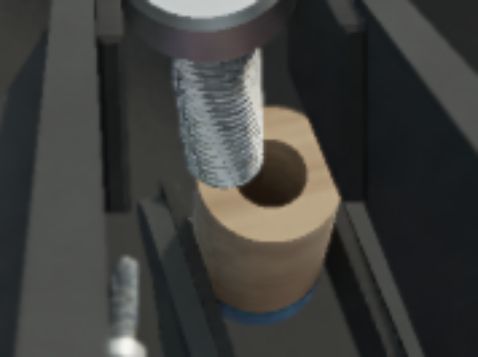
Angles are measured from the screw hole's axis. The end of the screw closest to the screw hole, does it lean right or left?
It leans right.
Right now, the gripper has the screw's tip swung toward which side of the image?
Right
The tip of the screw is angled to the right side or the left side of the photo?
It is angled to the right side.
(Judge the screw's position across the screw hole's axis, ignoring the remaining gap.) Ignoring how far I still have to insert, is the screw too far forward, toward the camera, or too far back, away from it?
It's too far forward.
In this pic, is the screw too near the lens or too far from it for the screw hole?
Too near
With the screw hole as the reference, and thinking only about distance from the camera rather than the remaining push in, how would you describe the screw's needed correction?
Further from the camera
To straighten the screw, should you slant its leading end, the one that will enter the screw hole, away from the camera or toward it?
away
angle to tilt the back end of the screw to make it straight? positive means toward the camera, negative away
+2°
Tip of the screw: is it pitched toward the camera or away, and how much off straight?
Toward, 2°
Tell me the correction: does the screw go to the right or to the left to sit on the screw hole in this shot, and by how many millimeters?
To the right, 5.0 millimeters
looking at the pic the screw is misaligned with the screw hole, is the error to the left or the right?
to the left
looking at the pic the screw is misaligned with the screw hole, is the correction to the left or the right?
to the right
